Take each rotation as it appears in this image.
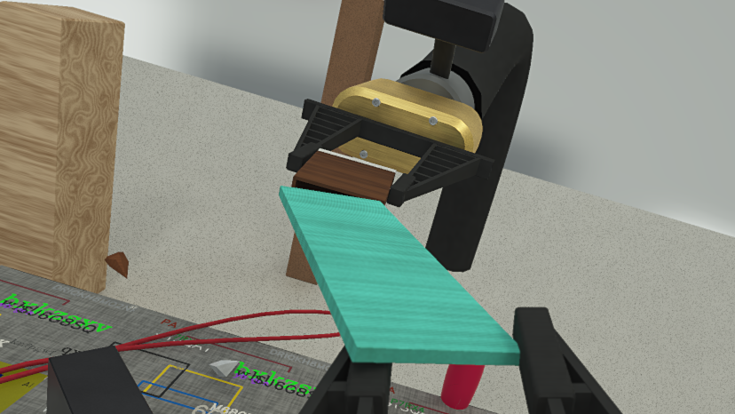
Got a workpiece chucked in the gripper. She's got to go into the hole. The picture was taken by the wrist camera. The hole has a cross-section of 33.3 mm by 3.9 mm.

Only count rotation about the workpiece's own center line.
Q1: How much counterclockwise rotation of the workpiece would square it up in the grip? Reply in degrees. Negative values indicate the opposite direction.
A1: 16
